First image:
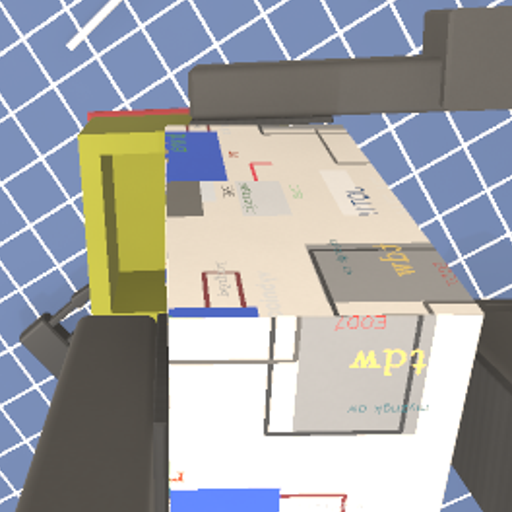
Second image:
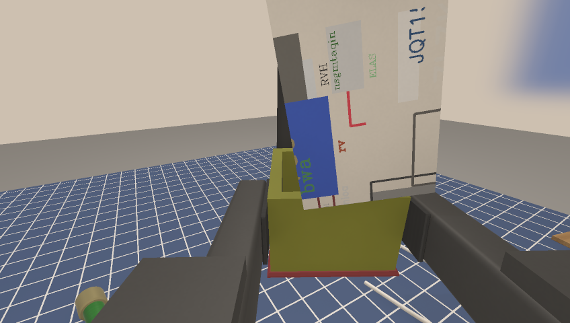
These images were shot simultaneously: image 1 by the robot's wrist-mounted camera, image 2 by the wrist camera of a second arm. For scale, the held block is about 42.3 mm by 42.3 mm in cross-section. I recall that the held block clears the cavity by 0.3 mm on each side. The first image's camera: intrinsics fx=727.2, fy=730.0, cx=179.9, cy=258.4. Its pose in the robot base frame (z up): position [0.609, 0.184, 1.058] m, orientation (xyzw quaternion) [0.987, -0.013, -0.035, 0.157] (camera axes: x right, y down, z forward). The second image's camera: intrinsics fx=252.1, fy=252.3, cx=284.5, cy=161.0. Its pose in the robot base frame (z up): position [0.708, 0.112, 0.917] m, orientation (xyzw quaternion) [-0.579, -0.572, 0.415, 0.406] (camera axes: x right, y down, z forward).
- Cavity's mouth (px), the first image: (188, 234)
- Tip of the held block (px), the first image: (249, 207)
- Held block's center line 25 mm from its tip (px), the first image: (261, 252)
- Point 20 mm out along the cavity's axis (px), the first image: (190, 257)
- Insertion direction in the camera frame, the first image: [-0.02, -0.30, 0.95]
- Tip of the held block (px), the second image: (353, 172)
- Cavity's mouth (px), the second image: (327, 167)
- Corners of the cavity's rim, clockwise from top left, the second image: (282, 151), (360, 150), (391, 190), (281, 191)
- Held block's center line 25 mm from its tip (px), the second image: (348, 112)
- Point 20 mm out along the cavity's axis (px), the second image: (330, 126)
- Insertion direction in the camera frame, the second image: [0.01, 0.92, 0.40]
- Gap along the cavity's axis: 5.0 mm
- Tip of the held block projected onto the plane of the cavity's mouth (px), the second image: (352, 183)
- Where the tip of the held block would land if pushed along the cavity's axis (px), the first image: (247, 202)

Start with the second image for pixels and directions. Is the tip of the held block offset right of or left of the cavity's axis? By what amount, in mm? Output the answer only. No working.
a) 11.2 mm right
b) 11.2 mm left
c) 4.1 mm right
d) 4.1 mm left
a

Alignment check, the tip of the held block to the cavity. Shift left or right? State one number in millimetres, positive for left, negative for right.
11.2

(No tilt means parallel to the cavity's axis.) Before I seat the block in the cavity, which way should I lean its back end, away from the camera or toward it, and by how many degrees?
Away from the camera, by 2 degrees.

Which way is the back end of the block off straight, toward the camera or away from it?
Toward the camera, by 2°.

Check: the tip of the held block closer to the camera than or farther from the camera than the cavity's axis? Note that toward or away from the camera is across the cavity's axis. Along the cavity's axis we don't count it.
Closer

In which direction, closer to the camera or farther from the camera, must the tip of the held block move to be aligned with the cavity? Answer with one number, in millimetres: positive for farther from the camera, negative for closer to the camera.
13.4

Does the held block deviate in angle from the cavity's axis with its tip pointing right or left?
Right

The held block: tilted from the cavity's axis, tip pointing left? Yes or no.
No

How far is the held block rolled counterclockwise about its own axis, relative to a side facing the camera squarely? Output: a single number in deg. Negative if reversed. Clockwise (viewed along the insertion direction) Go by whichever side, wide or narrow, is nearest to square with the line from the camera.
10

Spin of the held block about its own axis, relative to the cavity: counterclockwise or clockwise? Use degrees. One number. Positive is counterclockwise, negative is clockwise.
-2

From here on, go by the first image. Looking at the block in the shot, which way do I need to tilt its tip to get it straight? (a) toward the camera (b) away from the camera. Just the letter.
b

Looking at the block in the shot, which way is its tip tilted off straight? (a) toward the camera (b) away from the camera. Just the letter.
a
